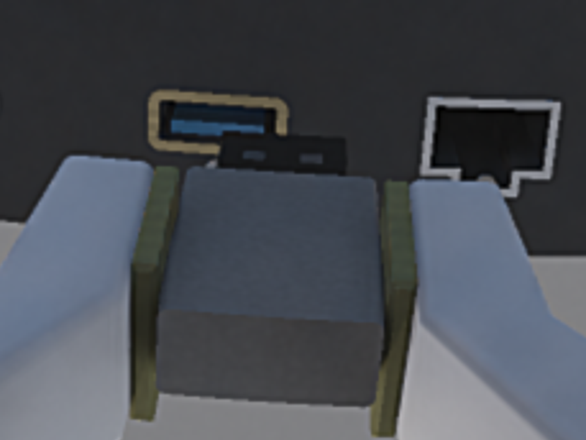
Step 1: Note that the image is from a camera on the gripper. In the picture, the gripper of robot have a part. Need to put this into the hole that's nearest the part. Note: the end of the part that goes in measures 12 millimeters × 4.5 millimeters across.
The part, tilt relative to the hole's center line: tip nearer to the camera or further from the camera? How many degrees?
0 deg
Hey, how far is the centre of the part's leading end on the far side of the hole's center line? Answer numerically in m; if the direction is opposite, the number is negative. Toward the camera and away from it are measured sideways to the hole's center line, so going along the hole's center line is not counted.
-0.002
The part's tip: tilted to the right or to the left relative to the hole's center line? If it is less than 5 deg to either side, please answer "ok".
ok
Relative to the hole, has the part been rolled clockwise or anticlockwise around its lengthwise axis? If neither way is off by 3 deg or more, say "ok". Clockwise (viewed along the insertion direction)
ok
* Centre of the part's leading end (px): (282,154)
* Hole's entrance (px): (217,124)
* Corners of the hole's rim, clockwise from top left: (159,98), (277,107), (275,149), (157,140)
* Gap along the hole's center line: 0.009 m
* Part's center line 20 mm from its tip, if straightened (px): (275,252)
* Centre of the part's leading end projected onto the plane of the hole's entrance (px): (285,118)
